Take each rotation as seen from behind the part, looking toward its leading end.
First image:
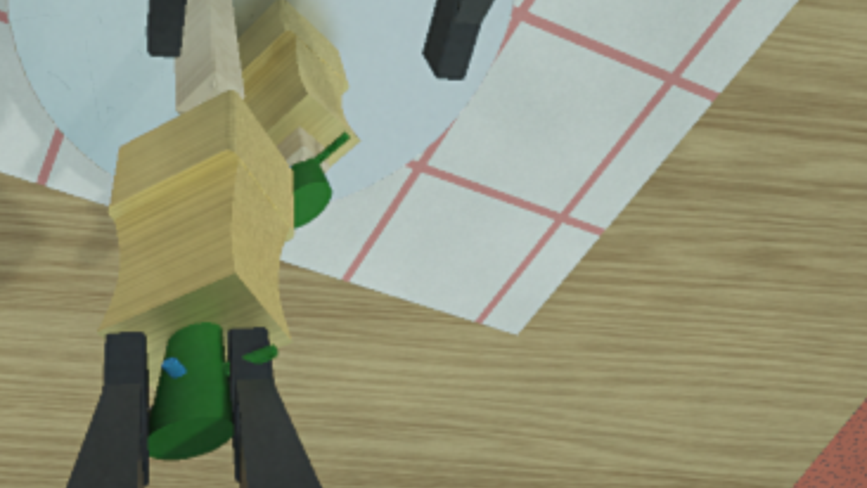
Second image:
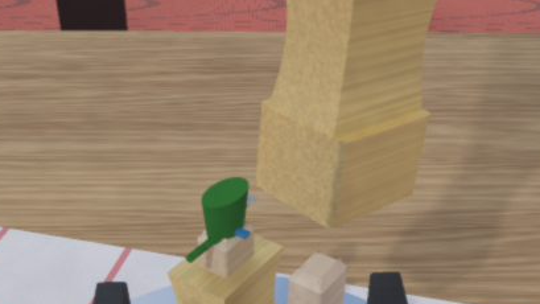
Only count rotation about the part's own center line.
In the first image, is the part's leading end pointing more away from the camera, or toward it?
away
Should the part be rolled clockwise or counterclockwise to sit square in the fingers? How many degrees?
32° clockwise
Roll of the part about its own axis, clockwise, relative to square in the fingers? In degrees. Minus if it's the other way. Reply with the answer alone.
-32
